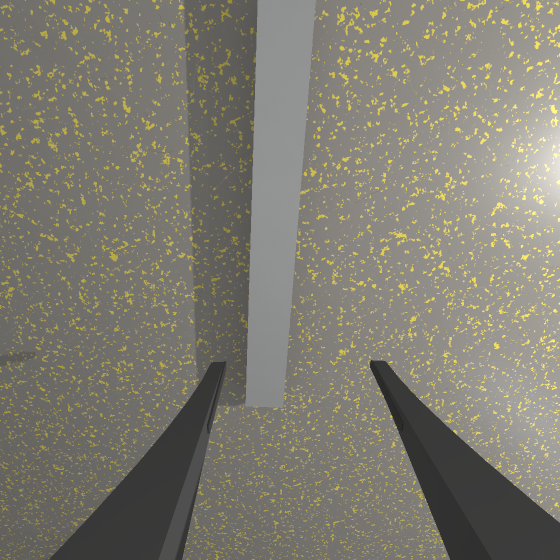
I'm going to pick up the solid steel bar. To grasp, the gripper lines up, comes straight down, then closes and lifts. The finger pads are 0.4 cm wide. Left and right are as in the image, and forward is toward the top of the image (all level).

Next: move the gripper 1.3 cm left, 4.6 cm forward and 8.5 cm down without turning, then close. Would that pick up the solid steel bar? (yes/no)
yes

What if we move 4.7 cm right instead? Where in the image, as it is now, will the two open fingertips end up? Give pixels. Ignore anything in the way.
[320, 364] and [463, 363]

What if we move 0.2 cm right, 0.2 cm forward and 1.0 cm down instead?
[232, 350] and [368, 349]

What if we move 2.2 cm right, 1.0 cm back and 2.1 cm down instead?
[270, 357] and [395, 356]

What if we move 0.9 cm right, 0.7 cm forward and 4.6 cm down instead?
[250, 312] and [364, 311]

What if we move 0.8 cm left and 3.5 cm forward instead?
[204, 299] and [359, 298]

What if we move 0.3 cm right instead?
[232, 364] and [376, 363]

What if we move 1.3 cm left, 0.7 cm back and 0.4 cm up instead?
[200, 380] and [345, 378]

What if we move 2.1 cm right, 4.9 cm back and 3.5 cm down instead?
[270, 396] and [379, 395]
